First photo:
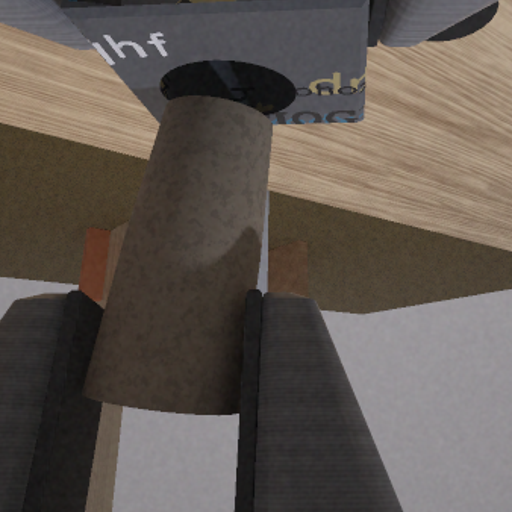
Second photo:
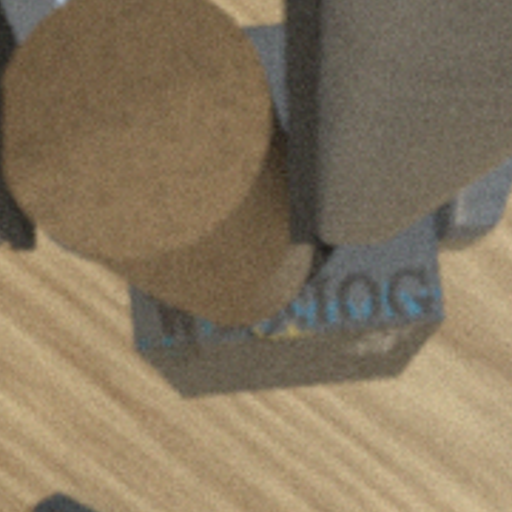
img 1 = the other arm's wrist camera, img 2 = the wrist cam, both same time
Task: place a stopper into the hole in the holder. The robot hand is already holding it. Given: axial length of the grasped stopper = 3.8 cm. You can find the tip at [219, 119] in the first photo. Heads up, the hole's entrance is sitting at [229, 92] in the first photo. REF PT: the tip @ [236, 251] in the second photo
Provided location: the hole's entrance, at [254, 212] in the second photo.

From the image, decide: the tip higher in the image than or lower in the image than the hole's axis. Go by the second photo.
Lower
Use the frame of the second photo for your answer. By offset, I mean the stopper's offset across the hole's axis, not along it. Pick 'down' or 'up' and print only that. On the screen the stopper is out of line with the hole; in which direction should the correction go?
up
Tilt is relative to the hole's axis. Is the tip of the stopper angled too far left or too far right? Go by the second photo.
Too far right
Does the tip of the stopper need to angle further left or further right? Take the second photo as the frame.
Further left
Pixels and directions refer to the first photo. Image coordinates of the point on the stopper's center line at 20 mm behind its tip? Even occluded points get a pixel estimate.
[191, 258]
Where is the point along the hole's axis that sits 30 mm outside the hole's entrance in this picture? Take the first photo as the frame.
[218, 320]
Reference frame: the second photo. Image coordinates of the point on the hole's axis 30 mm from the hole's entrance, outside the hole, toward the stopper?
[239, 103]
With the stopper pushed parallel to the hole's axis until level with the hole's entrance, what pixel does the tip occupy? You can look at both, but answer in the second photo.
[237, 255]
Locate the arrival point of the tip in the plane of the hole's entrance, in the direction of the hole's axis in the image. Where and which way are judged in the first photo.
[220, 105]
